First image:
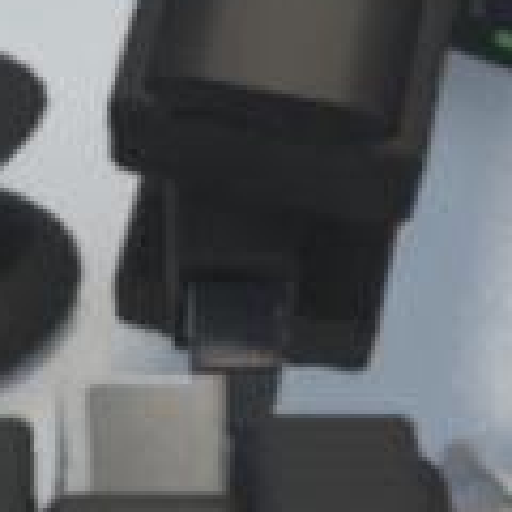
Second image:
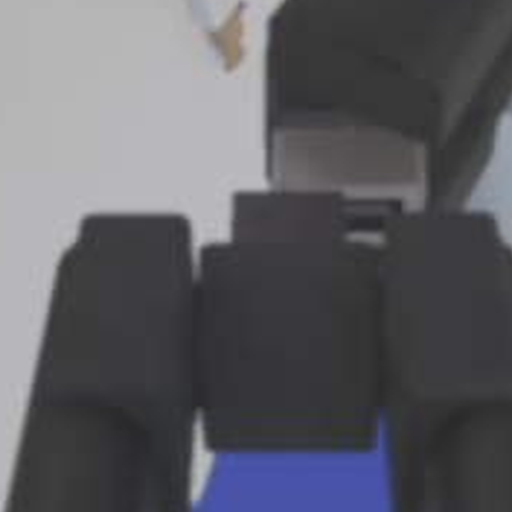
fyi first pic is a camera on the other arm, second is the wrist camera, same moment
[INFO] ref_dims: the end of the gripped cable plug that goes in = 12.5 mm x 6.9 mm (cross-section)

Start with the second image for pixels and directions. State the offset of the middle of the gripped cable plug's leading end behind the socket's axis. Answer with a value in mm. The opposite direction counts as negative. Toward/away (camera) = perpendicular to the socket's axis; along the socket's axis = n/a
-7.5
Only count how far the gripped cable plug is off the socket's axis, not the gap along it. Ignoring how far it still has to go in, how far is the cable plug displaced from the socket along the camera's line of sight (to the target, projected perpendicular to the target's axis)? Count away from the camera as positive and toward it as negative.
-7.5 mm
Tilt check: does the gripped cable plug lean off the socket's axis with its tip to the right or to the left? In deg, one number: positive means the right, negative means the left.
0
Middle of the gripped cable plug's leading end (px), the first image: (234, 398)
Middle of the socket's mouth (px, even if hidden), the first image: (142, 418)
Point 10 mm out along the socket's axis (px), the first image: (141, 294)
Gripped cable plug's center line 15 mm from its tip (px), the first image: (229, 227)
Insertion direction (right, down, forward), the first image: [0.01, 0.90, -0.44]
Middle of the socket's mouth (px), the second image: (349, 216)
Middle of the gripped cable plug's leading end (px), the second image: (287, 208)
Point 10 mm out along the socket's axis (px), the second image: (352, 288)
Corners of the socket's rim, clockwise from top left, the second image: (294, 197), (406, 196), (402, 234), (294, 234)
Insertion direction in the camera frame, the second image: [0.01, -0.71, 0.70]
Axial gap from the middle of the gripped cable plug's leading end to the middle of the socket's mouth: 4.2 mm
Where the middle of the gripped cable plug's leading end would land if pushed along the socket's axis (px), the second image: (287, 178)
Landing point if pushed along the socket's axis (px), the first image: (235, 450)
